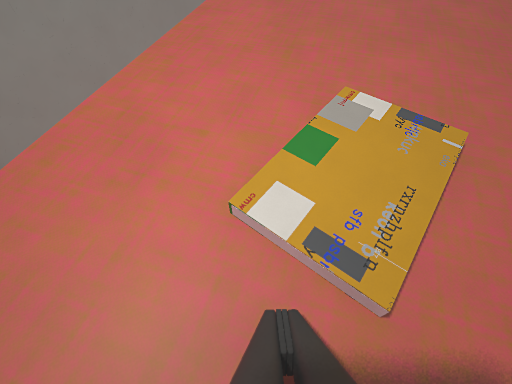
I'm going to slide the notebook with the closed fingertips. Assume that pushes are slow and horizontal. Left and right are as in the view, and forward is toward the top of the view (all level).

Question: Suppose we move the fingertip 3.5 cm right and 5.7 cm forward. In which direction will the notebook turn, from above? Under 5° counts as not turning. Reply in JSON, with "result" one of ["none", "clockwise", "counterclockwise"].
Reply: {"result": "none"}

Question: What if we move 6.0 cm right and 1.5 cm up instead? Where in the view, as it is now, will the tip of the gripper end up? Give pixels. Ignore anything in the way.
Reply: (444, 311)

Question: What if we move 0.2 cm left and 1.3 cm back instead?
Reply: (277, 356)

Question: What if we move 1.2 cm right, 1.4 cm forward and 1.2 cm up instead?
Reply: (309, 275)
